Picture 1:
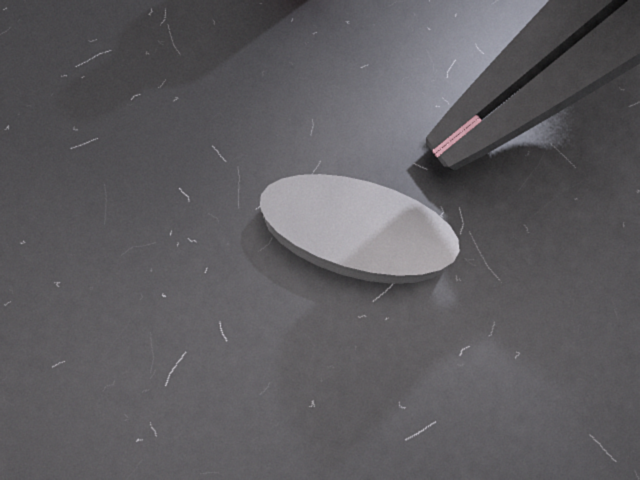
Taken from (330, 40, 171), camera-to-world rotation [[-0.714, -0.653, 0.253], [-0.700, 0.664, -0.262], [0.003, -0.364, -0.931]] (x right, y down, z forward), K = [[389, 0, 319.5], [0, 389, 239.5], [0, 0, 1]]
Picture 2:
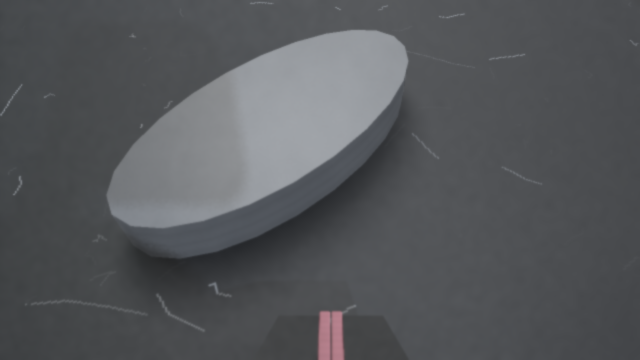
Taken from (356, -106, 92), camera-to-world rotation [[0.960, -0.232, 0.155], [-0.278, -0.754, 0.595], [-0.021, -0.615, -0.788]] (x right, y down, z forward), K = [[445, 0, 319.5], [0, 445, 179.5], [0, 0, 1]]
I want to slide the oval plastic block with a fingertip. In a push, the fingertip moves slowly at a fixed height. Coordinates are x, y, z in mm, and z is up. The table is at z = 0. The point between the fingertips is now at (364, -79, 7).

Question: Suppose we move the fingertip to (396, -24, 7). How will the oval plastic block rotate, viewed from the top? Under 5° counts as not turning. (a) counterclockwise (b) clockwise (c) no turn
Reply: a
